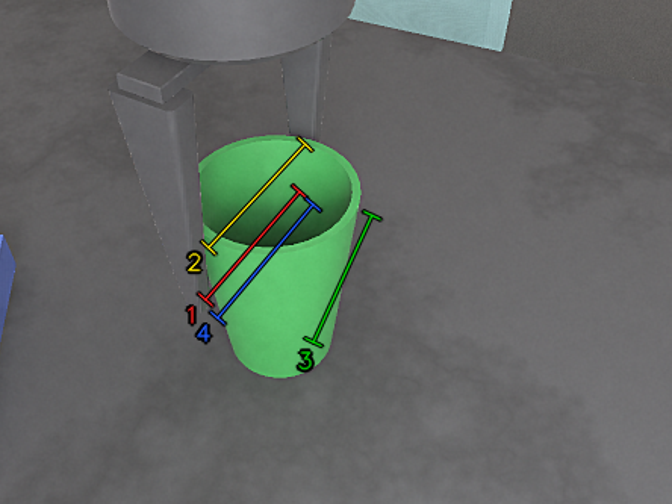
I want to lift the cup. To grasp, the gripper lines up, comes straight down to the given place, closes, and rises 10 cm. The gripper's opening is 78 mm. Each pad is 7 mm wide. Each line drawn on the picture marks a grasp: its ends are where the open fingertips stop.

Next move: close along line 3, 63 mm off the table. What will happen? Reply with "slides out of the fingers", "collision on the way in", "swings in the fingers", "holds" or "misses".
slides out of the fingers
